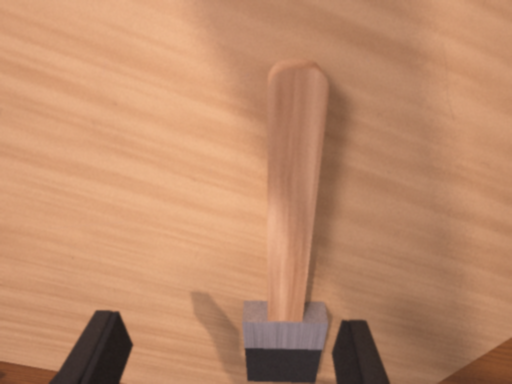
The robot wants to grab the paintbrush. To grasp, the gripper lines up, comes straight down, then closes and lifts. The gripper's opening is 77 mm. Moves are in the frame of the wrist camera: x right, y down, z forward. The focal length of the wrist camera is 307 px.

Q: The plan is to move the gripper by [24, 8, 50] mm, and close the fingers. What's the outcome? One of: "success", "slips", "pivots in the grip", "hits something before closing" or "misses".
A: success

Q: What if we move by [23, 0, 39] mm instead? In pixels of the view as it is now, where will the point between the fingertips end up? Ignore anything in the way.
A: [283, 296]

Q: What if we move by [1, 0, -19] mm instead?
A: [229, 360]

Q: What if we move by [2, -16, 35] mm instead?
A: [240, 266]

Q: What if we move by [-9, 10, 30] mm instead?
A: [216, 323]

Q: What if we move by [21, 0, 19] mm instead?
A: [283, 312]

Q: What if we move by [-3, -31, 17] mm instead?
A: [227, 241]
